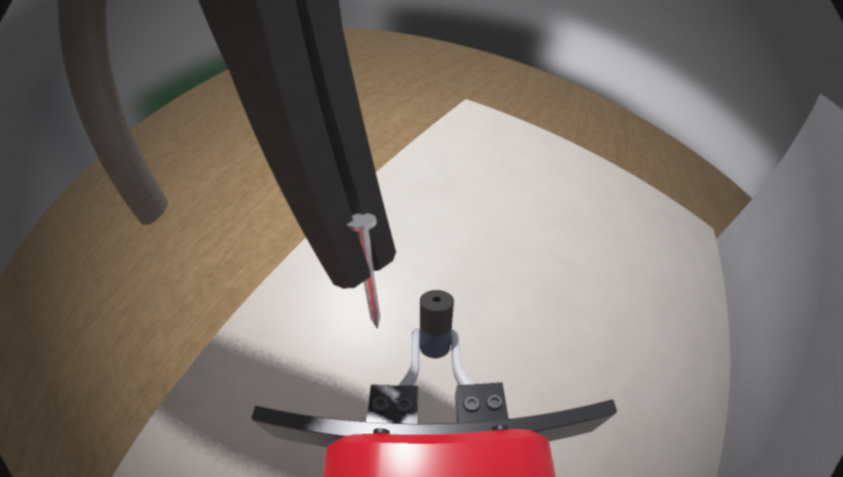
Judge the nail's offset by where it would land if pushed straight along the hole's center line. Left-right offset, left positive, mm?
19.1 mm
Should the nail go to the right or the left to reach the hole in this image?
The right
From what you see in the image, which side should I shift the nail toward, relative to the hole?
The right
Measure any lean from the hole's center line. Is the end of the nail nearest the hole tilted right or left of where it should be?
right
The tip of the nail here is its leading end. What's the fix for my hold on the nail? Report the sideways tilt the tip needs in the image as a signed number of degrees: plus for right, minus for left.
-2°
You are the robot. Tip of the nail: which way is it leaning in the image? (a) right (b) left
a
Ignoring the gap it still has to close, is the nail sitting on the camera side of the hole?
Yes
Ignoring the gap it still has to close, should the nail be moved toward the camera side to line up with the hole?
No
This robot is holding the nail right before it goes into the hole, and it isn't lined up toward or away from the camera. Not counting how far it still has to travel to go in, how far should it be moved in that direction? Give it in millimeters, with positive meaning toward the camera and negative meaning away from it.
-24.7 mm
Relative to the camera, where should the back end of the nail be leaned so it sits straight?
Away from the camera
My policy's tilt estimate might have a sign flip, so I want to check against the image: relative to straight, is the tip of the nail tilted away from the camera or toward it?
The tip is tilted away from the camera.
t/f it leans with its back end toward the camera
true
